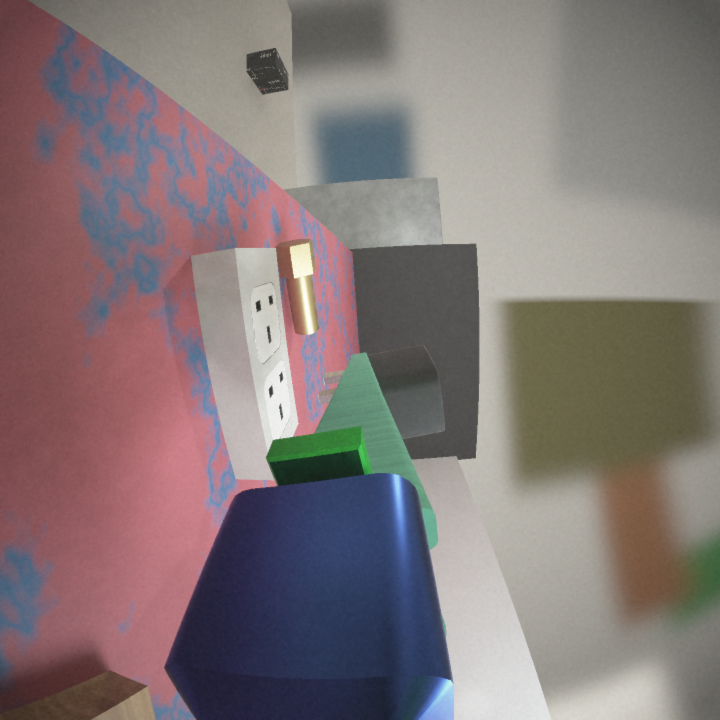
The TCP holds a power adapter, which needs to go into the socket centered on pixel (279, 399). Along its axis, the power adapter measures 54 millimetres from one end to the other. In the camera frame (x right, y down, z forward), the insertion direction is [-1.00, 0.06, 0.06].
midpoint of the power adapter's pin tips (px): x=326, y=405
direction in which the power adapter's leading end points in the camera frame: [-0.98, 0.19, 0.07]
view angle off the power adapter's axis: 79°
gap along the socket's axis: 29.6 mm
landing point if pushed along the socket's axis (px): x=269, y=407

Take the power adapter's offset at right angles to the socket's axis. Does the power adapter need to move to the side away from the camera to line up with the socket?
Yes

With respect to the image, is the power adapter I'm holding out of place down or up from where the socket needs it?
down

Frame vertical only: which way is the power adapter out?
Toward the bottom

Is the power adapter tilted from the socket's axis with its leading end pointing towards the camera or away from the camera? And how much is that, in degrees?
away, 1°

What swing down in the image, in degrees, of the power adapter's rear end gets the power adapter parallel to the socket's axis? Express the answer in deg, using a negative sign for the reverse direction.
7

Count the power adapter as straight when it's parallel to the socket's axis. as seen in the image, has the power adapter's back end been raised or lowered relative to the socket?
it's been raised.
